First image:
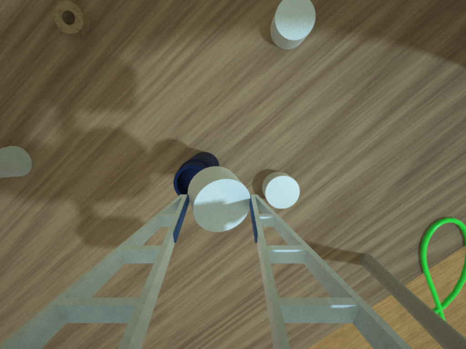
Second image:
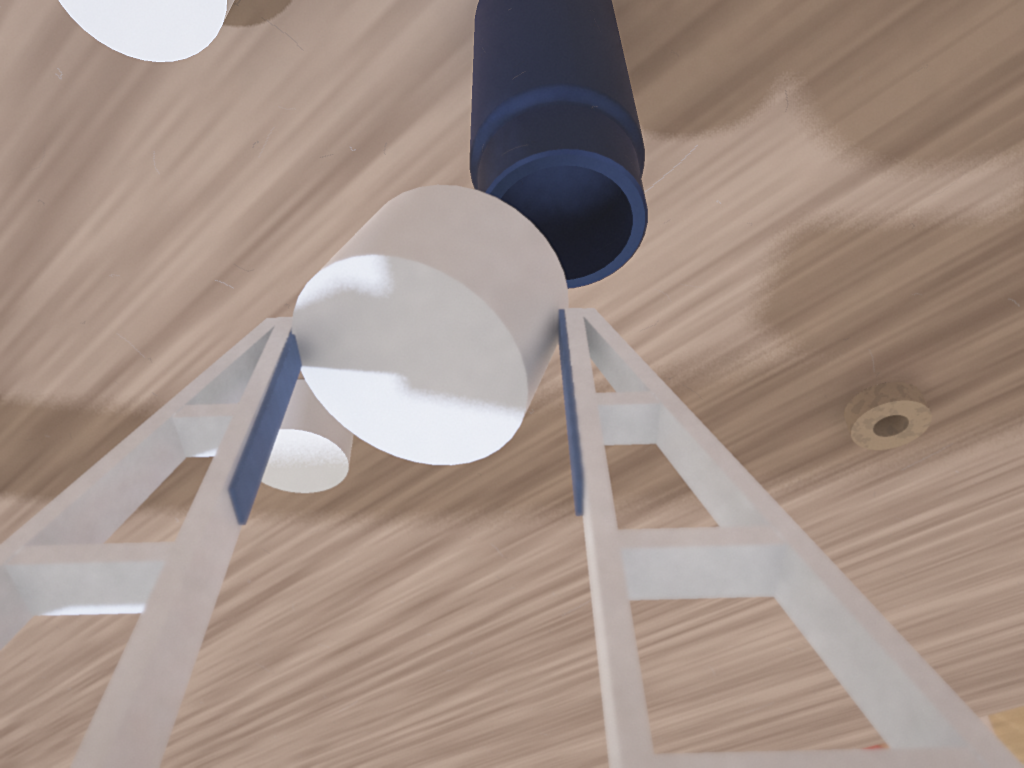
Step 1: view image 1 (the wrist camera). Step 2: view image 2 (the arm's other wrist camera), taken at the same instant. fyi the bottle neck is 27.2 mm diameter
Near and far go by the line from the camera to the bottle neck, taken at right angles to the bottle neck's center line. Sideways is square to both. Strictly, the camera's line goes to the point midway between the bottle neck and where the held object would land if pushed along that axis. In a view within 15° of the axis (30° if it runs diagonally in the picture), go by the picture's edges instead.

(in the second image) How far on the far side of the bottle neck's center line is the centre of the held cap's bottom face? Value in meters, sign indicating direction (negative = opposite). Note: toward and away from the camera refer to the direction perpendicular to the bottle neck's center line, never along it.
-0.0004
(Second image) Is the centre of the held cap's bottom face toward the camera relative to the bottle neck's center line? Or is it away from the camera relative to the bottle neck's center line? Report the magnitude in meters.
Toward, 0.0004 m
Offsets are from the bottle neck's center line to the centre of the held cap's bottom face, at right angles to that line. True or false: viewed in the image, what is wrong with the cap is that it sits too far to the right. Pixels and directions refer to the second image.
False
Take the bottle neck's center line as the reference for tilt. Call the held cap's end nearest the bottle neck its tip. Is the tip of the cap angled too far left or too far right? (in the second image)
Too far right
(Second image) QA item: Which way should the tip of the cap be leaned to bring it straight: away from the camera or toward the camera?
The tip should be leaned 10° toward the camera.
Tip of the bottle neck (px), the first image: [192, 184]
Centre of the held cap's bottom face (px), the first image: [213, 190]
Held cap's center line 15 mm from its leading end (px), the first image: [220, 201]
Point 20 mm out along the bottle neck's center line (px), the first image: [187, 192]
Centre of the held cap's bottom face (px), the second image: [461, 288]
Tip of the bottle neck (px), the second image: [562, 226]
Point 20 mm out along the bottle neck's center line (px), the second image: [570, 311]
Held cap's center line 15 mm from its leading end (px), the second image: [423, 344]
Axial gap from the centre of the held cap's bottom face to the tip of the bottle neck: 0.0147 m
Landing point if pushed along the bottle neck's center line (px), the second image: [464, 227]
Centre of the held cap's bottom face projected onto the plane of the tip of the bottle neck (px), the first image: [215, 184]
